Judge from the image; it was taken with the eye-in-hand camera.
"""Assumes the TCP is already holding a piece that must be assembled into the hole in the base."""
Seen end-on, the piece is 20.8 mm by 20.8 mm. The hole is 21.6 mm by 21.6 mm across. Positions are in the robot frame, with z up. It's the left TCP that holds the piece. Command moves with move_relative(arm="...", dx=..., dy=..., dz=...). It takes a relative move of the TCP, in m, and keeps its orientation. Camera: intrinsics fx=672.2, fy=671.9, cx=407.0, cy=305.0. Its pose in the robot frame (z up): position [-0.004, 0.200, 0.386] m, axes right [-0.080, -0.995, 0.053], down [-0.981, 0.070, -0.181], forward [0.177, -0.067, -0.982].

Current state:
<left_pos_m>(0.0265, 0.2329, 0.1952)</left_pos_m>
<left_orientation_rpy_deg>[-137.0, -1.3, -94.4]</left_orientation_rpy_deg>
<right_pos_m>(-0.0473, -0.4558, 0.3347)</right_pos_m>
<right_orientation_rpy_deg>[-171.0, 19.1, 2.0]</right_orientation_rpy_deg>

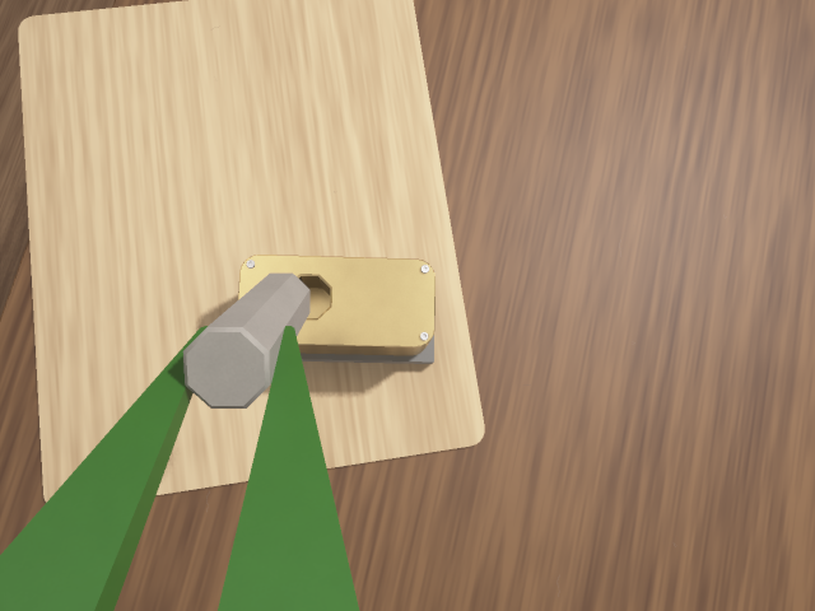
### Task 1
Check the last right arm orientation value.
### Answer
[-171.0, 19.1, 2.0]

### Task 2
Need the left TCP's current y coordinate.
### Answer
0.2329 m
